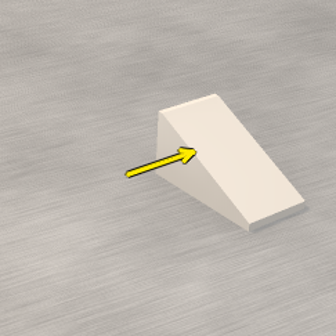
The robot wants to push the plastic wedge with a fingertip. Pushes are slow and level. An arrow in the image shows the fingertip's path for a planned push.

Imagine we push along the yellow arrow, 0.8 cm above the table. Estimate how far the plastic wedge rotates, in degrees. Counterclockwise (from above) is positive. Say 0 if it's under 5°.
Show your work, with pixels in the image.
The push goes from (128, 174) to (192, 152).
In the image, it goes mostly right.
The center of mass is at (217, 161).
The push's line passes above the center of mass.
Pushing right, above the center of mass, turns it clockwise.
Answer: -52
